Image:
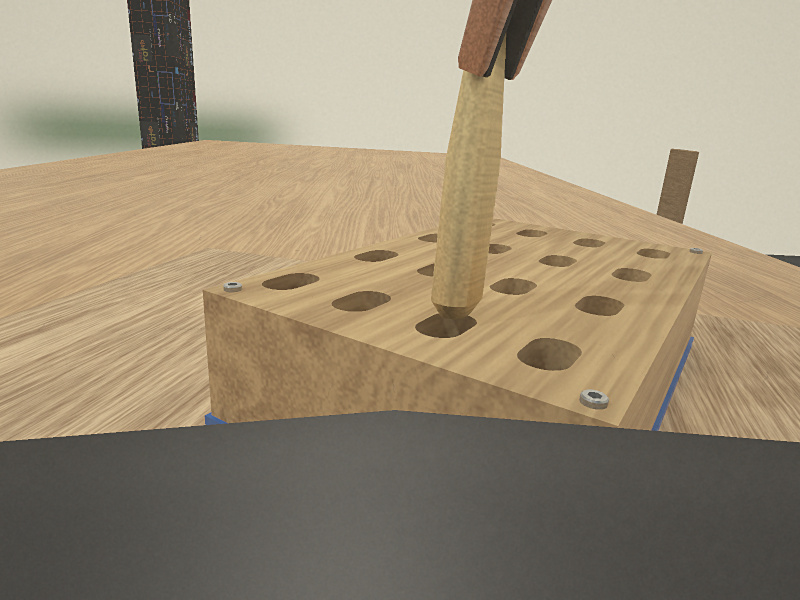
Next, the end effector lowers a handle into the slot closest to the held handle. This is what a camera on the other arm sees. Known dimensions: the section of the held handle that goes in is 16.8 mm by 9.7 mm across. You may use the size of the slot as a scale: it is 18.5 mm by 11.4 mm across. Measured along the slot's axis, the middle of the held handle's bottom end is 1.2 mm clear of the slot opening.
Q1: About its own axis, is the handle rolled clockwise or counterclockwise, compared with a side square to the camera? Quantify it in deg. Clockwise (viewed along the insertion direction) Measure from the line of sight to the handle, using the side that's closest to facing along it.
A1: 22.4° clockwise
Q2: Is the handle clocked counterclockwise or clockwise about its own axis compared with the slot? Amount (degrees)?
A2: 3.4° counterclockwise
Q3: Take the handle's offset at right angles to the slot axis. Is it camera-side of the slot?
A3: No.
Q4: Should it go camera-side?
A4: Yes.
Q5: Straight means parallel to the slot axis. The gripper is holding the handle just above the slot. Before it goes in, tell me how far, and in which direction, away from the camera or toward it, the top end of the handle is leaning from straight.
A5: 3.1 degrees, away from the camera
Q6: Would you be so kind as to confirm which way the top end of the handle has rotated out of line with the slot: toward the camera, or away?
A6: Away
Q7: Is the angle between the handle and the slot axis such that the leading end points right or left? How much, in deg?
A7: 1.4° left
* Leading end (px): (455, 313)
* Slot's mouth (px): (446, 324)
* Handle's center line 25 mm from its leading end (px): (467, 212)
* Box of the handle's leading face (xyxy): [439, 308, 470, 319]
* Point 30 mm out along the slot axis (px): (457, 198)
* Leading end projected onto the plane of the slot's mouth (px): (454, 318)
